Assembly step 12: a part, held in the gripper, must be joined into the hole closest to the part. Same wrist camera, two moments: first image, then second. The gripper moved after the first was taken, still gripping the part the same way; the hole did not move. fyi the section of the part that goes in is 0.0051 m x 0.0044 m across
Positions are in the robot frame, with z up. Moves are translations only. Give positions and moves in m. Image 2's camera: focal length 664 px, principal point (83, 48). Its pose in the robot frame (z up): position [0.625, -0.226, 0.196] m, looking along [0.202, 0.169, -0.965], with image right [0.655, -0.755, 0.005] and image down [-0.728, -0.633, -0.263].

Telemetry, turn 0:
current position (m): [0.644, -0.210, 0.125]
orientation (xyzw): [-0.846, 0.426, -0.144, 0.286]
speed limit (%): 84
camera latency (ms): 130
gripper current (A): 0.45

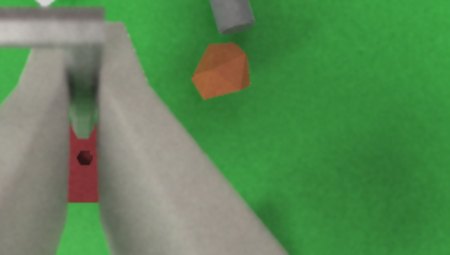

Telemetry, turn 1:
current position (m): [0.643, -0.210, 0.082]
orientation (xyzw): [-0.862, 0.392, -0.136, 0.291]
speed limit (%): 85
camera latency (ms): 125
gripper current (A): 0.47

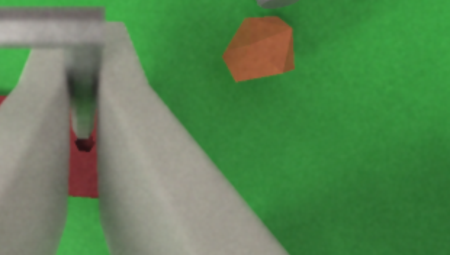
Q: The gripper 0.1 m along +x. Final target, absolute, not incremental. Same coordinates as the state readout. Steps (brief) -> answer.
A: Now at [0.643, -0.210, 0.082]
Move by [0.100, 0.000, 0.000]
x: 0.643 + 0.100 = 0.743
y: -0.210 + 0.000 = -0.210
z: 0.082 + 0.000 = 0.082
Answer: [0.743, -0.210, 0.082]
